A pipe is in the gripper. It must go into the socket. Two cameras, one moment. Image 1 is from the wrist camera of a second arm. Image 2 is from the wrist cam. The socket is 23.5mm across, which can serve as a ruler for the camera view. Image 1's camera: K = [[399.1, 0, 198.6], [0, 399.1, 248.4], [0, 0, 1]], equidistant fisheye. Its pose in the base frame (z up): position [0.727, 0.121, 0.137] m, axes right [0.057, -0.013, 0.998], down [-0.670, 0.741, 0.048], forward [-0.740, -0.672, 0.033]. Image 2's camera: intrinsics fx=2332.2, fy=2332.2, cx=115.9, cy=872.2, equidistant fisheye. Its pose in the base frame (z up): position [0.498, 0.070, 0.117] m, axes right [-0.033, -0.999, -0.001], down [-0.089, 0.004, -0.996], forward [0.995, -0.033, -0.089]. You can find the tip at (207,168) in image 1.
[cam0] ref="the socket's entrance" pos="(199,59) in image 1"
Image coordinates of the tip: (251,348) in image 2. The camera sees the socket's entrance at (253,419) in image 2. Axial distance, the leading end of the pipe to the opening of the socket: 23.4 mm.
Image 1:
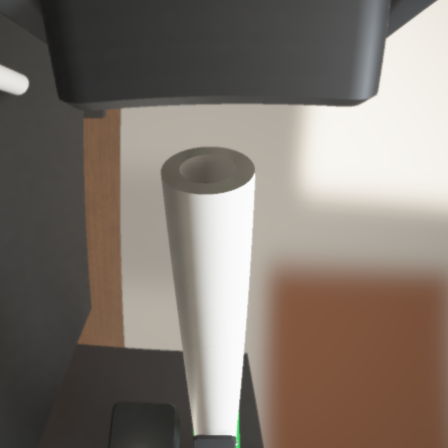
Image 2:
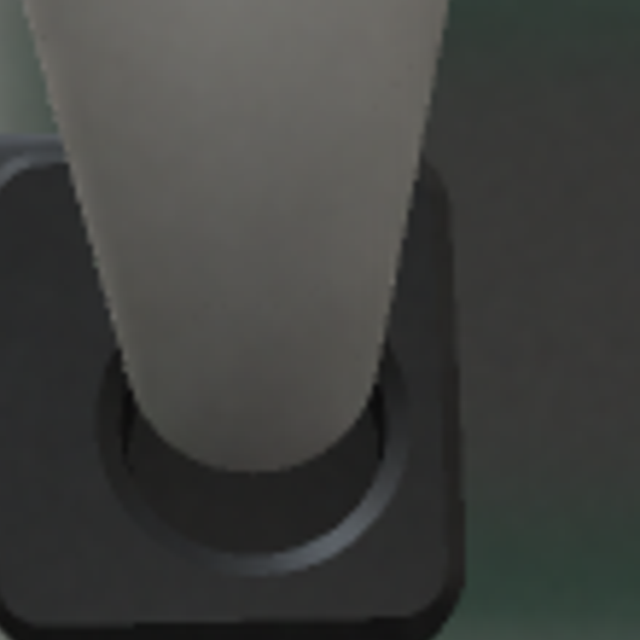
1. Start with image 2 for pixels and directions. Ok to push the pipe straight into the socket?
Yes. It's lined up and straight, so guide it straight in.
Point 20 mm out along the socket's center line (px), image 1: (203,154)
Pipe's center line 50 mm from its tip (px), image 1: (212,318)
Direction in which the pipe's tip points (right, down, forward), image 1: [-0.04, -0.74, -0.67]
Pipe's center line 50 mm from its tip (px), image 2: (243,145)
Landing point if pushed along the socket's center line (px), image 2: (252,410)
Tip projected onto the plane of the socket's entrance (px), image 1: (203,59)
